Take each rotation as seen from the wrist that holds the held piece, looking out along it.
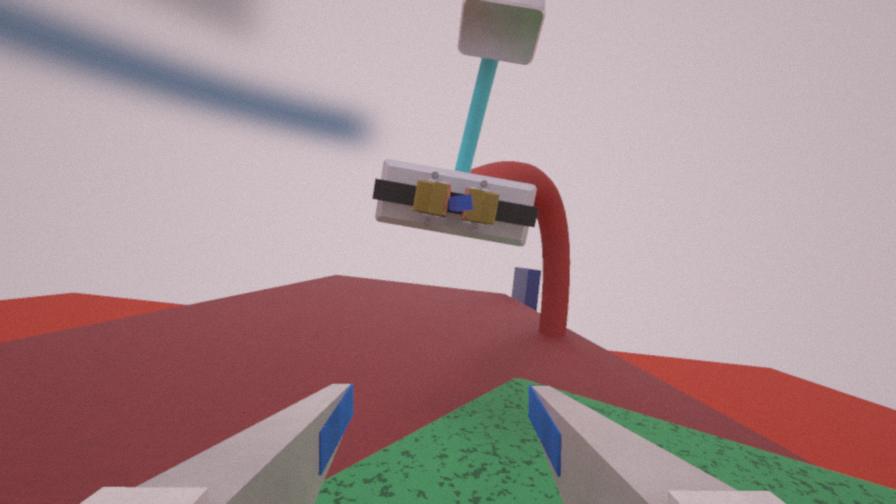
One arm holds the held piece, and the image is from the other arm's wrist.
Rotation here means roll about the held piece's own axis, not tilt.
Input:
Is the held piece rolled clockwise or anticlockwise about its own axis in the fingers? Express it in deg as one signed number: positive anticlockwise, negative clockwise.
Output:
-17
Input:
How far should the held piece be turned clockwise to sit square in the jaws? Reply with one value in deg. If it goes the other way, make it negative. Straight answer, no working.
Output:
-17
